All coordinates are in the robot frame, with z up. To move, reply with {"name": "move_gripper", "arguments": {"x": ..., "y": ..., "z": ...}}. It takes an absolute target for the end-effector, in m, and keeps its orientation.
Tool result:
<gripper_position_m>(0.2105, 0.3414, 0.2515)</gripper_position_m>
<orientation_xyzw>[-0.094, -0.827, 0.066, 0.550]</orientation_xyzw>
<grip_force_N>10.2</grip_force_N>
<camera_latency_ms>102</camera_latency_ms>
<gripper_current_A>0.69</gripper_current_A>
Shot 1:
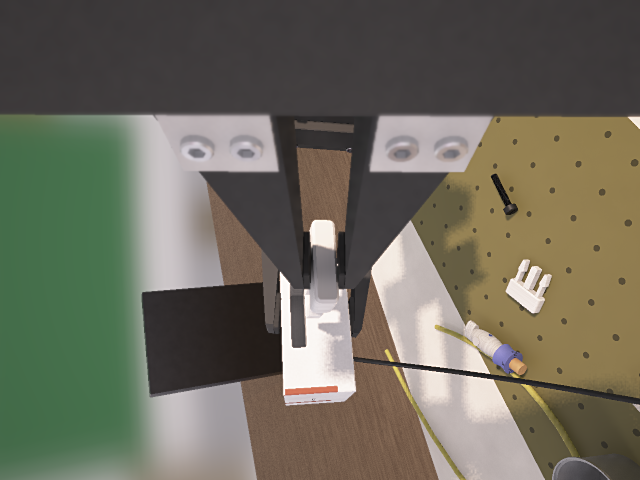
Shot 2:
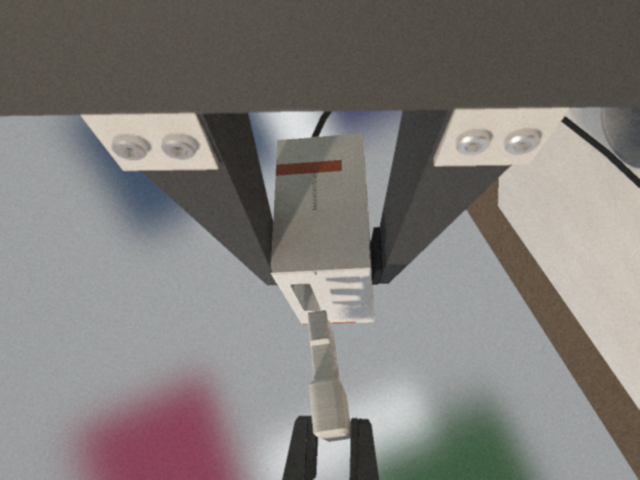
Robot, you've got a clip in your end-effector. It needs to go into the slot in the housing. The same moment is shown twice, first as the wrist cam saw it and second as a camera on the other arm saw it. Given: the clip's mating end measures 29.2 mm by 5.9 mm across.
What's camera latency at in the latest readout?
102 ms
